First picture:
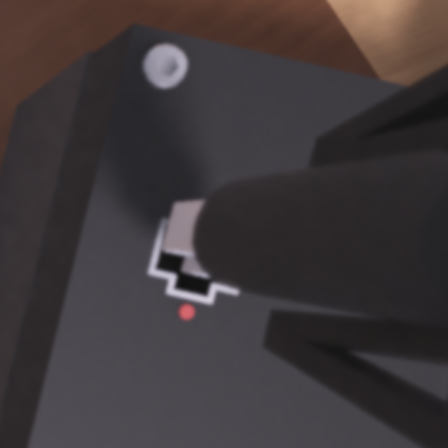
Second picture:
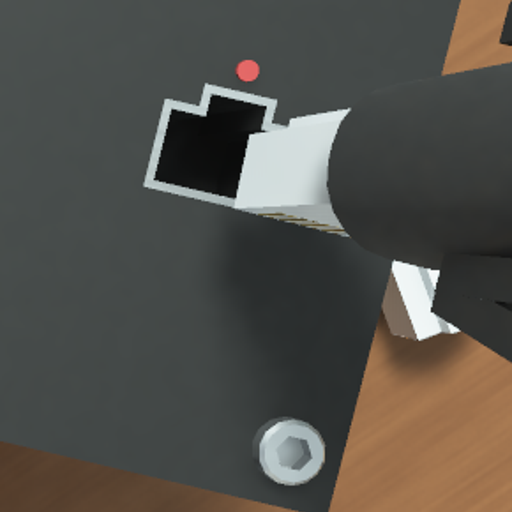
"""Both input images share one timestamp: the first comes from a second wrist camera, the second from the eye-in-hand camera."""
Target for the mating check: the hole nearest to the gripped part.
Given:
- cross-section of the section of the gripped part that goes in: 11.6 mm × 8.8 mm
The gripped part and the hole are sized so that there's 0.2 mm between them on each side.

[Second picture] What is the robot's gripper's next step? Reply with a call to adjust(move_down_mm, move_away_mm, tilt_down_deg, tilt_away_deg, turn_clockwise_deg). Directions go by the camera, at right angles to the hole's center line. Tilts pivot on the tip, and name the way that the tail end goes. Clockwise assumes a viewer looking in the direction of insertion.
adjust(-2.7, -3.0, 3, -7, 0)
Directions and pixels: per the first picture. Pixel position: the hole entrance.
(199, 256)
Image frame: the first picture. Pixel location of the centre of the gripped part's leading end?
(210, 236)
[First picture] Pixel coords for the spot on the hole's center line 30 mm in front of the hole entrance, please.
(338, 252)
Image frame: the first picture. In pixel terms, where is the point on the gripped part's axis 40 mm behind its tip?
(394, 240)
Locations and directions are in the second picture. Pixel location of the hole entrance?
(224, 158)
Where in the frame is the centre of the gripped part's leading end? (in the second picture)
(301, 187)
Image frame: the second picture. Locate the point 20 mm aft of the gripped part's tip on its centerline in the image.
(470, 174)
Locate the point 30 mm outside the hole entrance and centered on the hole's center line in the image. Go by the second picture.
(403, 149)
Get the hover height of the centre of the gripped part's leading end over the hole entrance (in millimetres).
9 mm
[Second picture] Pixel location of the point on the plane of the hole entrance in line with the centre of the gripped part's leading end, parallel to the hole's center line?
(256, 186)
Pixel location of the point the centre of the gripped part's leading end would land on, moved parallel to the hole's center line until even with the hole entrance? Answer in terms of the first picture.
(179, 238)
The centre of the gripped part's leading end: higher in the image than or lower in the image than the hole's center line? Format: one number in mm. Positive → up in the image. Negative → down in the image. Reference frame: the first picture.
3
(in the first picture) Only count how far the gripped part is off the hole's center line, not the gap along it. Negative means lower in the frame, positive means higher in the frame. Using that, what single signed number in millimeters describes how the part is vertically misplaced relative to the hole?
+3 mm
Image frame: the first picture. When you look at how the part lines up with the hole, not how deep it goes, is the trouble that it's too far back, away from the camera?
No
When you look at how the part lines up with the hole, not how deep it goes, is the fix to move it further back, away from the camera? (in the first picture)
Yes
